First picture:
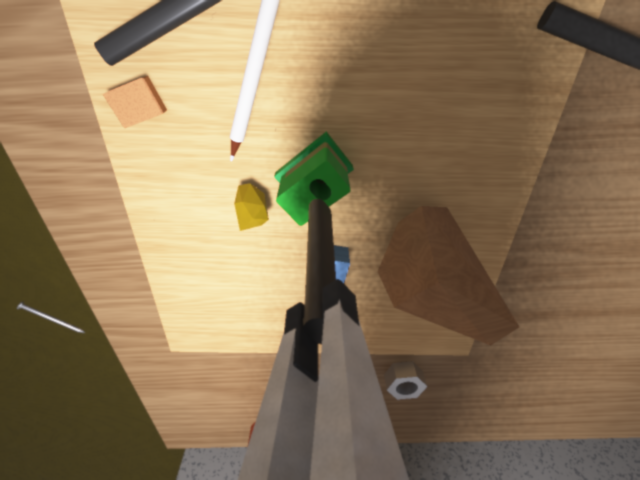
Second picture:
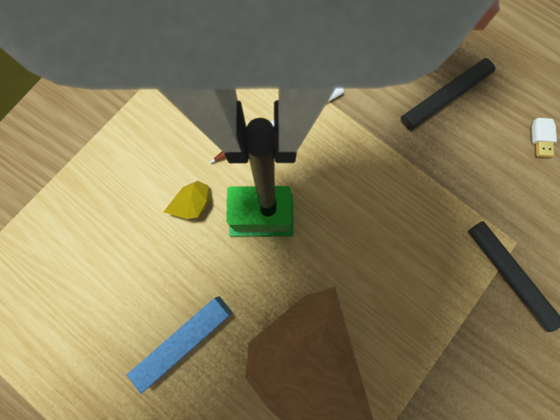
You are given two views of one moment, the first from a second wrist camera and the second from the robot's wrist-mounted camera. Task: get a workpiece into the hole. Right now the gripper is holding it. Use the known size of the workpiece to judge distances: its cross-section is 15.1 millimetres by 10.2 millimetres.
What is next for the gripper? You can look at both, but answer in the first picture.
It's lined up and straight, so guide it straight in.
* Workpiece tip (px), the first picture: (320, 209)
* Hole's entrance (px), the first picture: (320, 189)
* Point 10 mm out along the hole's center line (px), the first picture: (320, 196)
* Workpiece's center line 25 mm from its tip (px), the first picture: (320, 232)
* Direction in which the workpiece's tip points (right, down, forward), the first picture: [-0.01, -0.54, 0.84]
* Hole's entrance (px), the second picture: (268, 204)
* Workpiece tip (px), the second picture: (266, 196)
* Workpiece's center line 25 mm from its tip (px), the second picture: (265, 185)
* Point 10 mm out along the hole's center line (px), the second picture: (267, 201)
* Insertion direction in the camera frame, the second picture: [-0.02, 0.19, 0.98]
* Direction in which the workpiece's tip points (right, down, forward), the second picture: [-0.02, 0.19, 0.98]
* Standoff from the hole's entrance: 27.0 mm
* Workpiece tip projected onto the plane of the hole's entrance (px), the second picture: (267, 204)
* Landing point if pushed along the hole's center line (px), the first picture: (320, 190)
